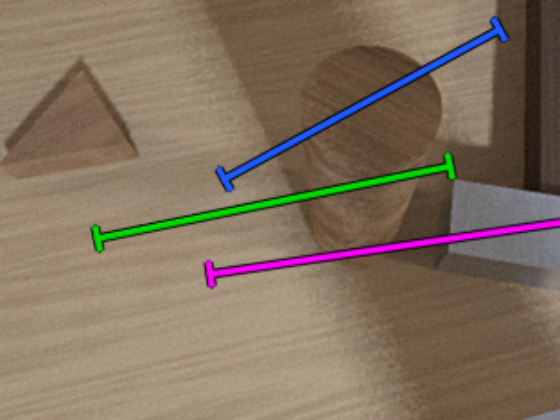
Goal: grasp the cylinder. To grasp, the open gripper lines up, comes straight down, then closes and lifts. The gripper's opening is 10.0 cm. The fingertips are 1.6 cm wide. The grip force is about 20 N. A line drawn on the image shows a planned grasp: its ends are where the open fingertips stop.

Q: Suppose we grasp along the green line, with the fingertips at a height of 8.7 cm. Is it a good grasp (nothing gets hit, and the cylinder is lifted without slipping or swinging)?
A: No.
